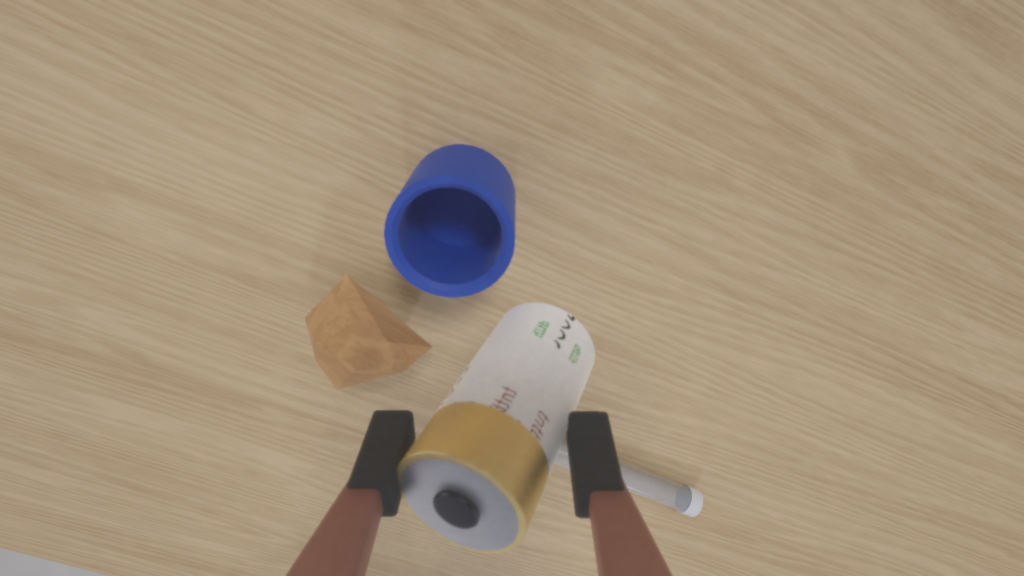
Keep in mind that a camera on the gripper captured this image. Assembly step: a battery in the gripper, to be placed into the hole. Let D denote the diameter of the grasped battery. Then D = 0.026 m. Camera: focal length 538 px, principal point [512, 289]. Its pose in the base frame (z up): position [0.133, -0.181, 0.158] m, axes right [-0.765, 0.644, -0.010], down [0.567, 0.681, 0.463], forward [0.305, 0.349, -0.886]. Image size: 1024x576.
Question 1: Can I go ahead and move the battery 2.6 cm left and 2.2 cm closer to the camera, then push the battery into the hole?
Not yet. Tilt the battery's tail end 20 degrees right and 6 degrees closer to the camera, pivoting on its tip. Then make that move, and slide it straight in.

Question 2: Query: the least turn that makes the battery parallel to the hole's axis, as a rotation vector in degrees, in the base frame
[-10, -19, 0]

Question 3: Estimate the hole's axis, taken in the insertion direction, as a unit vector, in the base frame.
[0.00, 0.00, -1.00]

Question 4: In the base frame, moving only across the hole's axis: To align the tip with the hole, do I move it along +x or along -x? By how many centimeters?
0.3 cm +x

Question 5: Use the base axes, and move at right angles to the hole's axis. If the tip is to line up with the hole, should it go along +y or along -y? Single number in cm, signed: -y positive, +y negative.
3.4

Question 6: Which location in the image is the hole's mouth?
[449, 240]

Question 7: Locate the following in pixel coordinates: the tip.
[544, 345]

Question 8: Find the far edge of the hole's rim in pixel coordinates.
[448, 286]

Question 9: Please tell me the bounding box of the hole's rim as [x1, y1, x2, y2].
[396, 189, 502, 286]

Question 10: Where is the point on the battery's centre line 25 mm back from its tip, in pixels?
[508, 412]

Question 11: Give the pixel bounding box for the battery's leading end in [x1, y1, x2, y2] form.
[497, 302, 595, 386]

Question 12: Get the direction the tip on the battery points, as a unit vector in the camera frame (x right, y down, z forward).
[0.36, -0.50, 0.79]

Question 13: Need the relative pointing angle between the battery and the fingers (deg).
21

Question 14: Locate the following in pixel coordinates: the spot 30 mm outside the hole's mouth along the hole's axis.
[432, 296]

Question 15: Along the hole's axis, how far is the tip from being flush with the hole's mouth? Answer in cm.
1.1 cm

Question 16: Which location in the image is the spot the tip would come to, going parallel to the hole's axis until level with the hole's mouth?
[543, 323]
